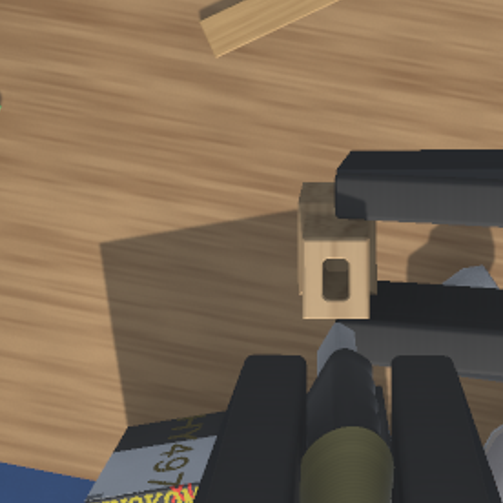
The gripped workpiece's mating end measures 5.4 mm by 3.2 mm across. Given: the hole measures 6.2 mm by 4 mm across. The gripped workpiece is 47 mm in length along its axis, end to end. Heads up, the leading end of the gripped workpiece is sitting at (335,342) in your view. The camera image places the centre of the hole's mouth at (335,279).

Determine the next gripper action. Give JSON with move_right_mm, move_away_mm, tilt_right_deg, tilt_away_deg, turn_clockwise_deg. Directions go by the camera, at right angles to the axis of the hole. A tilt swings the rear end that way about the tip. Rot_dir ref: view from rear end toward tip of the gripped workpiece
{"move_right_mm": -0.4, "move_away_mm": -4.4, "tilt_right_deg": -3, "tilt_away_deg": -2, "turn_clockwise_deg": -31}

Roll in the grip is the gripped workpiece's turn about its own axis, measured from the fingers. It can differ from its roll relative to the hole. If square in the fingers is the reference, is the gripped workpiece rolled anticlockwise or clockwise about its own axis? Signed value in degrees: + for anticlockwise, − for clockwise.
-30.9

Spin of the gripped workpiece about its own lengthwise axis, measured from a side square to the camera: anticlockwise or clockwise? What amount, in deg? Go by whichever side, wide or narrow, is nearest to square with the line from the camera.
clockwise, 34.0 degrees
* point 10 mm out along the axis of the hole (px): (334,307)
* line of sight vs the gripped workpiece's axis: 26.9 degrees
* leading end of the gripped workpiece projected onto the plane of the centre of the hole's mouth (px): (337,308)
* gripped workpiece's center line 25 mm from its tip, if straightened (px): (330,452)
